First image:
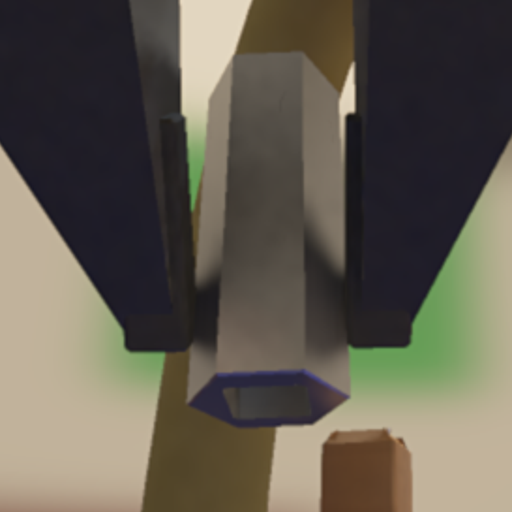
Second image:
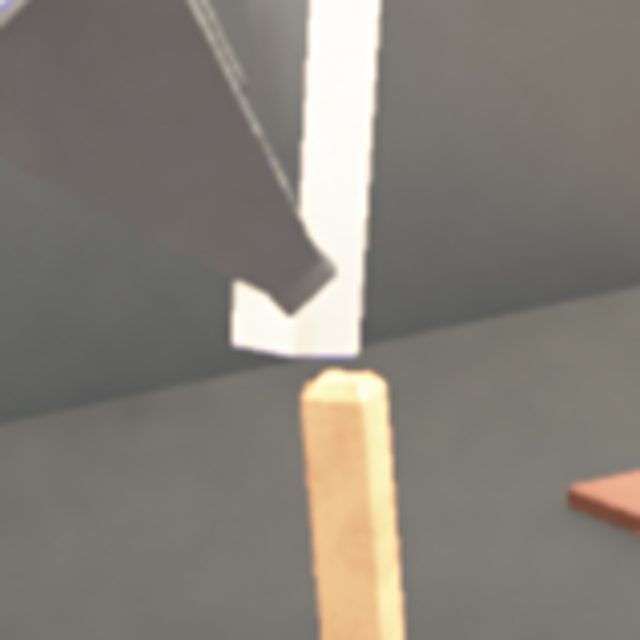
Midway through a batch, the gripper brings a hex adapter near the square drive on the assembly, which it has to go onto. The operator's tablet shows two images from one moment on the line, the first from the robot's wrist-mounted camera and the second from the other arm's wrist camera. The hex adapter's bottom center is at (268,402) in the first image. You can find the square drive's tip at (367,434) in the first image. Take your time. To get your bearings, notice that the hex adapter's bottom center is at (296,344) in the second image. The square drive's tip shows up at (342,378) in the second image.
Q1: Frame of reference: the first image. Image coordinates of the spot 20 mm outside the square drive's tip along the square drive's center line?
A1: (367,288)

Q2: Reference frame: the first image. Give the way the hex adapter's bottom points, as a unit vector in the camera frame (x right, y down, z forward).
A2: [0.04, 0.87, -0.50]

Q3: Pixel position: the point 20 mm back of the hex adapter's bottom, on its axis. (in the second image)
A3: (303,203)

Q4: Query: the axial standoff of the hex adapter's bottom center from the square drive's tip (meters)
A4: 0.0025 m

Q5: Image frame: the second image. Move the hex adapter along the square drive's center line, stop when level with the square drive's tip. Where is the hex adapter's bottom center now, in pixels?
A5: (297,361)

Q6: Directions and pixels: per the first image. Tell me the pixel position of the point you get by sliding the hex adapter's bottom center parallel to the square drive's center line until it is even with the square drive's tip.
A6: (267,422)

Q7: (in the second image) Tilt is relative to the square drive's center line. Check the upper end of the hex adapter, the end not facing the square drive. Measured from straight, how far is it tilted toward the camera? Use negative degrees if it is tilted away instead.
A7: -2°

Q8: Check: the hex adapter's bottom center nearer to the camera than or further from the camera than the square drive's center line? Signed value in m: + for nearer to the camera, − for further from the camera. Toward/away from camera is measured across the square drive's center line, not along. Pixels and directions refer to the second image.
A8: -0.0123

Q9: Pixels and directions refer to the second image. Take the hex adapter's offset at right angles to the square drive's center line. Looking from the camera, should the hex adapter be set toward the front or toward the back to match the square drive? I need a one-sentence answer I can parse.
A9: It should be set toward the front.

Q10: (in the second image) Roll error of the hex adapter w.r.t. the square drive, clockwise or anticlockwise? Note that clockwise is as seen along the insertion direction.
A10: anticlockwise
